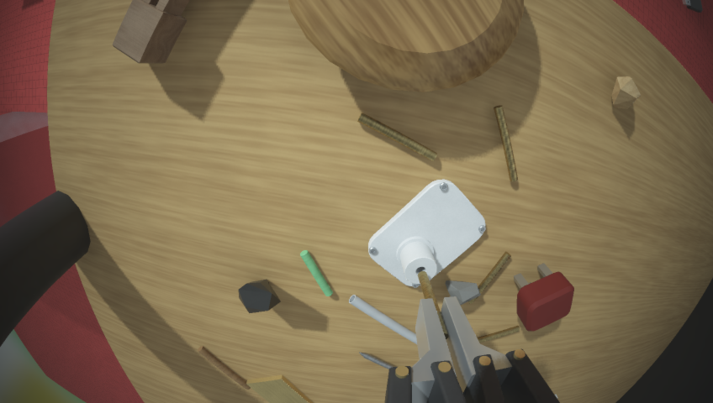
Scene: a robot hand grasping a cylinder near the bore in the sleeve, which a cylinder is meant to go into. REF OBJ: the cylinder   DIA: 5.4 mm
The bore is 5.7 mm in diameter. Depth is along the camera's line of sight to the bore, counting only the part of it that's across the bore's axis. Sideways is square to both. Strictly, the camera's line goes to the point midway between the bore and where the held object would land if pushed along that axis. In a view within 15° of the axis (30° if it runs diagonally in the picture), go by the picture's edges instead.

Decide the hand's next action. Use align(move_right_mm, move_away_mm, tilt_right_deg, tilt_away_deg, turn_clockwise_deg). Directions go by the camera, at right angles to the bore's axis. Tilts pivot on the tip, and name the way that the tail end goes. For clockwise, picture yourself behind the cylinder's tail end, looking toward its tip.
align(0.0, 0.0, 0, 0, 0)
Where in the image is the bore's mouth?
(421, 271)
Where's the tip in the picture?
(422, 274)
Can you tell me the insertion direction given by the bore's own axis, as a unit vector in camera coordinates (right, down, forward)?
[-0.01, -0.38, 0.92]
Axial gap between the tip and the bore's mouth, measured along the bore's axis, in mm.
3.6 mm
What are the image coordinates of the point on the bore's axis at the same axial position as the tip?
(422, 274)
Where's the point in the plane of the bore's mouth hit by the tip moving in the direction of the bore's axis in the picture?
(421, 271)
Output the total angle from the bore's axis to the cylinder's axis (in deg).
0
